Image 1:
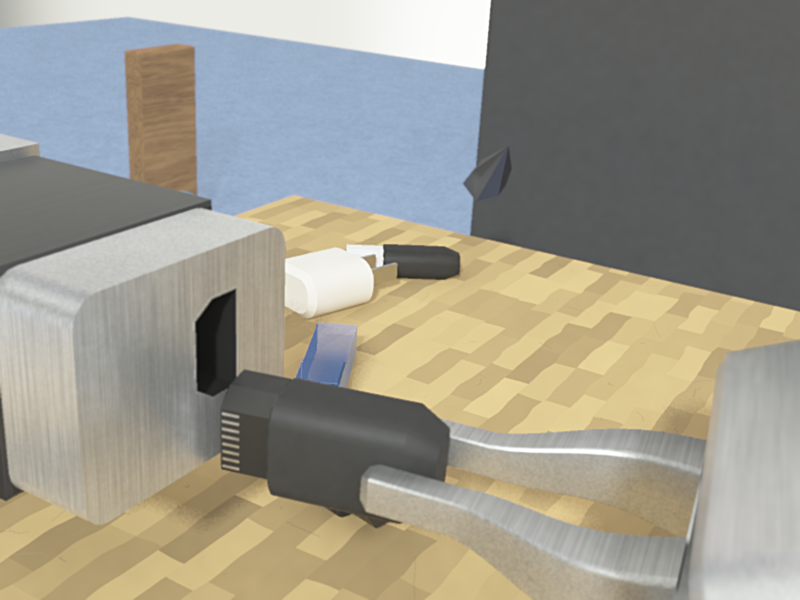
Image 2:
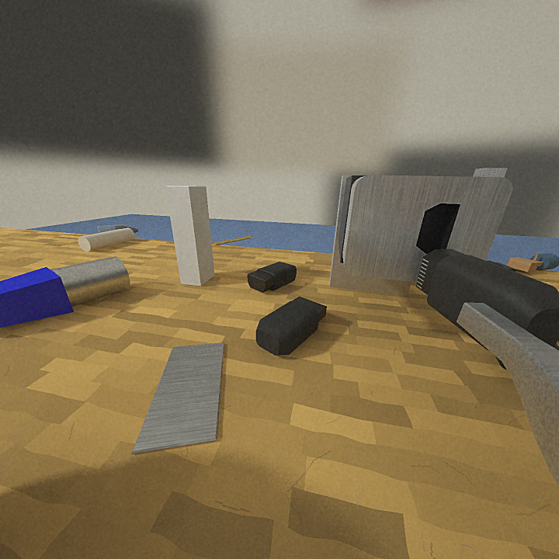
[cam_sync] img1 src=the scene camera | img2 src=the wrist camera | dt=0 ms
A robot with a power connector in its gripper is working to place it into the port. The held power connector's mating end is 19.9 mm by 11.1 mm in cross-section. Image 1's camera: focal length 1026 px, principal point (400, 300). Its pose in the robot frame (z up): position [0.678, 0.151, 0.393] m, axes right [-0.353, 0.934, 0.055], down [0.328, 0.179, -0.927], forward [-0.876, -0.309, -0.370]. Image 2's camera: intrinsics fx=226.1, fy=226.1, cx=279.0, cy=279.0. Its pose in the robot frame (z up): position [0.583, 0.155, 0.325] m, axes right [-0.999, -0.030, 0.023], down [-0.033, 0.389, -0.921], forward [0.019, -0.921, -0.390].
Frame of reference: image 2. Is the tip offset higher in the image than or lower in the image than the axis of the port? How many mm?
17.4 mm lower
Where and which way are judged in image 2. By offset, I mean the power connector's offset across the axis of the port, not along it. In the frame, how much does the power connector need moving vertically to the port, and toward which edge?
17.4 mm, toward the top edge
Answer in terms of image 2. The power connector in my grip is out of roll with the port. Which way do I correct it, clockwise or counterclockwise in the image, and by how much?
Clockwise, by 3°.
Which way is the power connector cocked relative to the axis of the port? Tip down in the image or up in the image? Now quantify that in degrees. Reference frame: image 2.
2° up
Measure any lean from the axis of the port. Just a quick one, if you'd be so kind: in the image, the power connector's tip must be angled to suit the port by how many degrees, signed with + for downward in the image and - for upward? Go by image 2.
+2°
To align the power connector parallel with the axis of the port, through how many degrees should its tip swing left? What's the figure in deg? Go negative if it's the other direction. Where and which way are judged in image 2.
-16
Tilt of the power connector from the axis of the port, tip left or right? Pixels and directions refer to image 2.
Left
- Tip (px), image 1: (231, 425)
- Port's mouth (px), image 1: (216, 346)
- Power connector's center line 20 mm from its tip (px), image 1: (326, 445)
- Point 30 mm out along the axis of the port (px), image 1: (345, 390)
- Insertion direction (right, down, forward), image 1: [-0.85, -0.24, 0.47]
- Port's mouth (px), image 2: (436, 229)
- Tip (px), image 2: (431, 271)
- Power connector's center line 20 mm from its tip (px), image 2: (469, 292)
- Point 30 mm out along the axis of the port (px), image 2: (477, 247)
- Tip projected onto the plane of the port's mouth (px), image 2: (429, 269)
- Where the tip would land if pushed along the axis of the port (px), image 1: (224, 422)
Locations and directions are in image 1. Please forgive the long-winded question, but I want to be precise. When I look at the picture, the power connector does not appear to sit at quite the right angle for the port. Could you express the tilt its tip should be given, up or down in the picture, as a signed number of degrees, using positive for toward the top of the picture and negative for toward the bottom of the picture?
+8°
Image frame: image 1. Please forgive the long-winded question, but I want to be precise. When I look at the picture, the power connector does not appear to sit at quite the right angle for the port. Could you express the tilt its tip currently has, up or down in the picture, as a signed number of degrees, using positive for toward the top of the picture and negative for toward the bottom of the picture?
-8°
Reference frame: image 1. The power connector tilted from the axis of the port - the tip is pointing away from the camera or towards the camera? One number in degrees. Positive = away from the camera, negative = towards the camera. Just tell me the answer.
-14
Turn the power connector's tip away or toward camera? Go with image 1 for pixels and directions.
away
